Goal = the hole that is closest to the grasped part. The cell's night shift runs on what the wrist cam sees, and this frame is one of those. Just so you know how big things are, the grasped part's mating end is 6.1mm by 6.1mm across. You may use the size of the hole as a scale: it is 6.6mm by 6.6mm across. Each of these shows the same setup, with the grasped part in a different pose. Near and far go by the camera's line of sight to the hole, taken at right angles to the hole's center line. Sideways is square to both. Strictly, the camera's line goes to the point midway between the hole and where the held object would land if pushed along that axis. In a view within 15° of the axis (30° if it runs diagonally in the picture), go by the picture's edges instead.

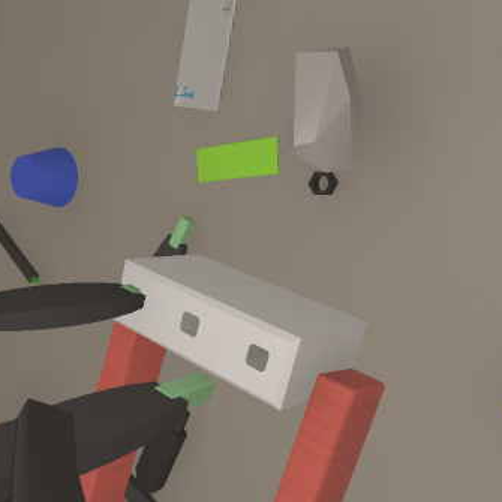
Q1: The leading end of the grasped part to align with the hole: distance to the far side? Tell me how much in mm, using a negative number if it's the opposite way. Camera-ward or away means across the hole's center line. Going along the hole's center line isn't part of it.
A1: -1.9

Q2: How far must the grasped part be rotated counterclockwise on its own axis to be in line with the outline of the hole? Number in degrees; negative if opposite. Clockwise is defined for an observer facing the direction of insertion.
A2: -1

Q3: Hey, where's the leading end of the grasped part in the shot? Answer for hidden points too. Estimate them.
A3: (204, 385)

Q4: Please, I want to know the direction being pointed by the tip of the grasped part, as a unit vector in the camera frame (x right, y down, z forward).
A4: [0.76, -0.15, 0.63]

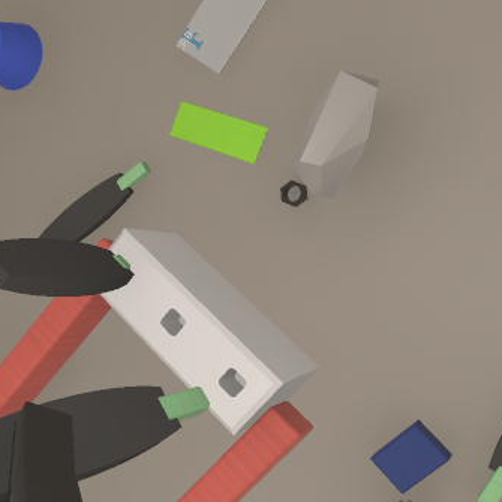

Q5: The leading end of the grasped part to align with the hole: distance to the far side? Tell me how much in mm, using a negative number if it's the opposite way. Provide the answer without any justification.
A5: -1.9

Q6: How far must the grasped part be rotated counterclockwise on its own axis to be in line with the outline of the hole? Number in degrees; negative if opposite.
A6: 13

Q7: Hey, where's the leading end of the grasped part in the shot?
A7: (198, 400)

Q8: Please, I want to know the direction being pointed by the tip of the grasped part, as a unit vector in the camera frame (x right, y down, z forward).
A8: [0.74, -0.07, 0.67]

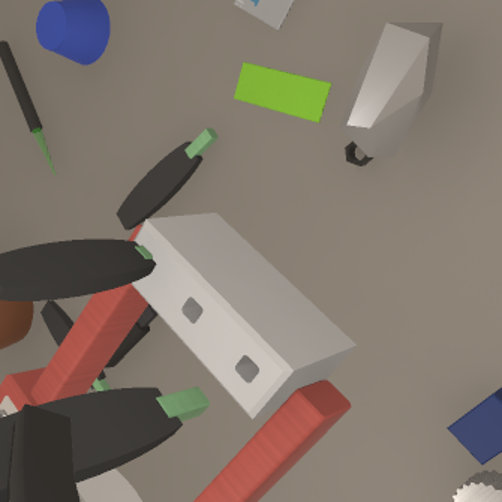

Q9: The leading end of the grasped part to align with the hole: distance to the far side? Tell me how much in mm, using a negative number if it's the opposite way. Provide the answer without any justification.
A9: 1.8

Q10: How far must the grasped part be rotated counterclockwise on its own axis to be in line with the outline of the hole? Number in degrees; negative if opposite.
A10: 4

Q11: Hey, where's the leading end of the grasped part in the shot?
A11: (198, 401)

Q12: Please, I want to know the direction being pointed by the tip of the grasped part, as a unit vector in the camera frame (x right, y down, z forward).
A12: [0.74, -0.07, 0.67]

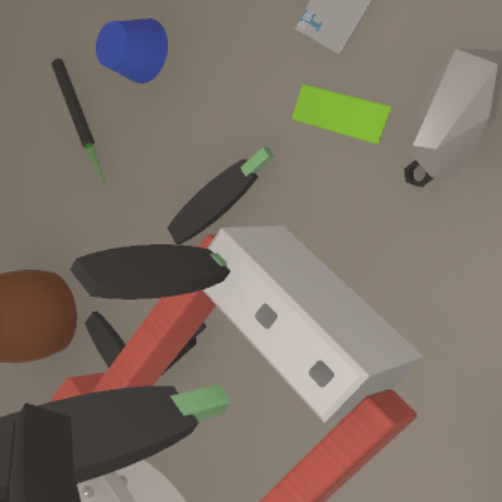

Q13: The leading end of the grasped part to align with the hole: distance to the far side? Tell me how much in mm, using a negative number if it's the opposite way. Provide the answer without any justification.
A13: 1.1

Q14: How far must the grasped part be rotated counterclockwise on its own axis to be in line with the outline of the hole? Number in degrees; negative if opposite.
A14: 0

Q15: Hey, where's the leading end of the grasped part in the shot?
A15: (220, 398)

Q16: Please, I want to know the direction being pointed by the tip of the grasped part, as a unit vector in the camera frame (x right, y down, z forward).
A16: [0.82, -0.10, 0.56]
